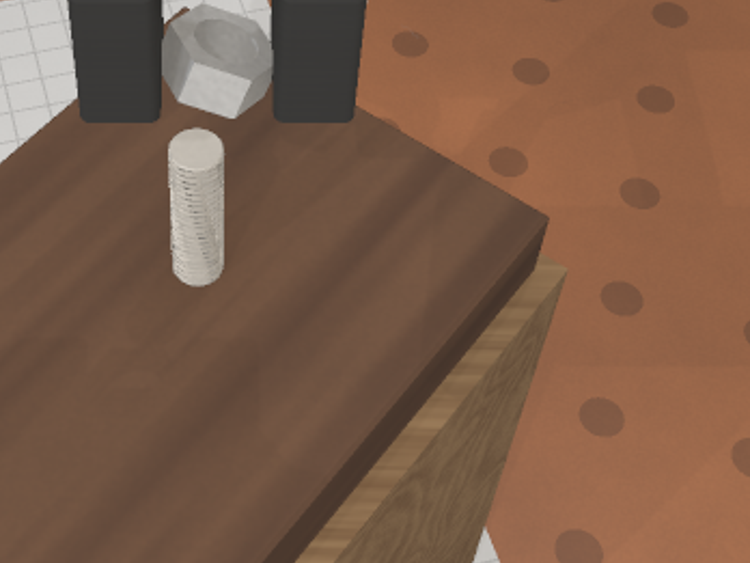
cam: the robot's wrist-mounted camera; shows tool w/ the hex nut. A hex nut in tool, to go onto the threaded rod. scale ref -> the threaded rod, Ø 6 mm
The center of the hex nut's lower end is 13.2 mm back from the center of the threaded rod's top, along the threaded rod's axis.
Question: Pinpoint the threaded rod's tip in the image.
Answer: [196, 148]
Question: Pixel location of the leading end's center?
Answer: [208, 81]
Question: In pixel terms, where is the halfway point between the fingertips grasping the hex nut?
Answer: [217, 73]
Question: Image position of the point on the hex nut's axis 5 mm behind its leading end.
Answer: [225, 41]
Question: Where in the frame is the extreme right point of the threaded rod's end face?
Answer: [224, 148]
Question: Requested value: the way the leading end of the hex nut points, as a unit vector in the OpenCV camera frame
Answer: [-0.33, 0.71, 0.62]
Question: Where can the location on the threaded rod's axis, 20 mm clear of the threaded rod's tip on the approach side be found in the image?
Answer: [193, 10]
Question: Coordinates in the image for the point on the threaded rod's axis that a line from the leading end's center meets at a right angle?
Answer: [194, 60]
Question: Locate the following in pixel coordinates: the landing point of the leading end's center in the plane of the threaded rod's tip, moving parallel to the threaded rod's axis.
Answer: [209, 168]
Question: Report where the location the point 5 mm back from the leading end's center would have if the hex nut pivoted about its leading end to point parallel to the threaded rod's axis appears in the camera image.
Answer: [208, 45]
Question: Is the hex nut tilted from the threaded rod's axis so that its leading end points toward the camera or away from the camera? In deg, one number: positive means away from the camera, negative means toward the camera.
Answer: -8.9
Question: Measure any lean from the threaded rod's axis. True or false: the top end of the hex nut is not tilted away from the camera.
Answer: False
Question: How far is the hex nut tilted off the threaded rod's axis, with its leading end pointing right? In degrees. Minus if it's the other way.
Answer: -19.4
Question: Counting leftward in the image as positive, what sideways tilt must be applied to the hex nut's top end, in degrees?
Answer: 19.4°
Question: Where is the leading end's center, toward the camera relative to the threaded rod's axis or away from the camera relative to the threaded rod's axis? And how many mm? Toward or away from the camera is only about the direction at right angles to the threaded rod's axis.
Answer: 3 mm toward
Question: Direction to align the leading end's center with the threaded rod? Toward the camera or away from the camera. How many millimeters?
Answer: 3 mm away
